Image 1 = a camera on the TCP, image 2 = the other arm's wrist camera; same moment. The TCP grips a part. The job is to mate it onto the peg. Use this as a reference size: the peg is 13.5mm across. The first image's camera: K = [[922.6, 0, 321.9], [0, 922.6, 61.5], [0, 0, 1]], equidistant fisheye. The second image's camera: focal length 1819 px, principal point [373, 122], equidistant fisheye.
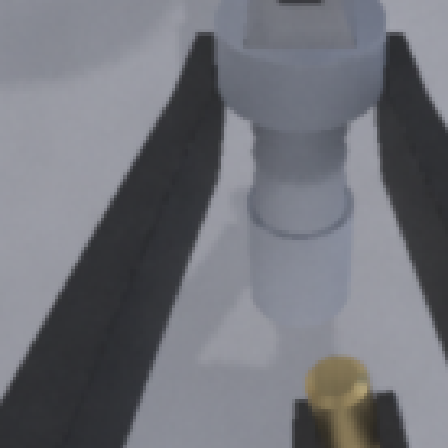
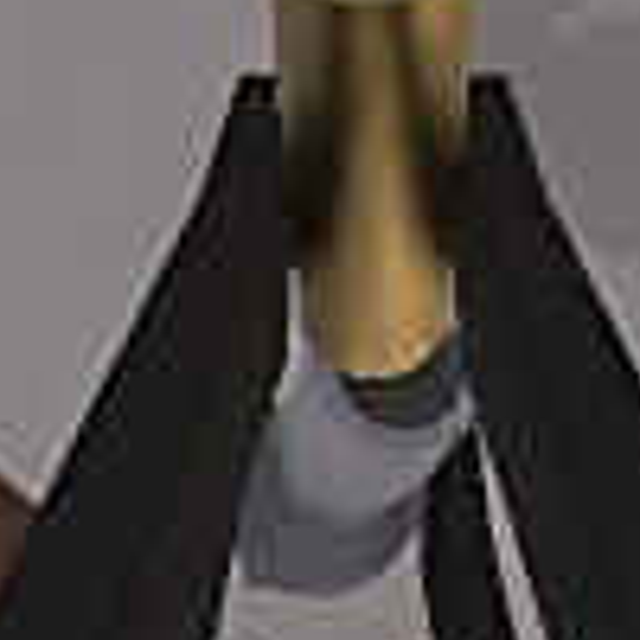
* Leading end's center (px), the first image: [300, 290]
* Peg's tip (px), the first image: [335, 376]
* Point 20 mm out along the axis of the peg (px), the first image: [319, 322]
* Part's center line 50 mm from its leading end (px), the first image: [300, 73]
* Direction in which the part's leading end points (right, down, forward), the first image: [-0.02, 0.82, 0.57]
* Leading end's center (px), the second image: [401, 367]
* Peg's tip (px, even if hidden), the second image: [373, 317]
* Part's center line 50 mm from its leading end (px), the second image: [327, 486]
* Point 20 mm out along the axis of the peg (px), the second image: [373, 397]
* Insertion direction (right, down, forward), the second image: [0.00, -0.50, -0.87]
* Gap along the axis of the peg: 24 mm
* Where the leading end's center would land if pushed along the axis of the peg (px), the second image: [404, 267]
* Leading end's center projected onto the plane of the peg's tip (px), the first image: [320, 358]
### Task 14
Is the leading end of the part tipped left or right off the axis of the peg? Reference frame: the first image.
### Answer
Left
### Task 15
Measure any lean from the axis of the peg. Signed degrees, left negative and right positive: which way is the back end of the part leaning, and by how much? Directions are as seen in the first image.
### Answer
+11°
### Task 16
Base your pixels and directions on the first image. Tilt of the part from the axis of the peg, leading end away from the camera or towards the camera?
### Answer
Towards
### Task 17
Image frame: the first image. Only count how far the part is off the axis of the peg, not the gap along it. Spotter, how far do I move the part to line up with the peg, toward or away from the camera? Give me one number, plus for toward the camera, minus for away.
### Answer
+6 mm
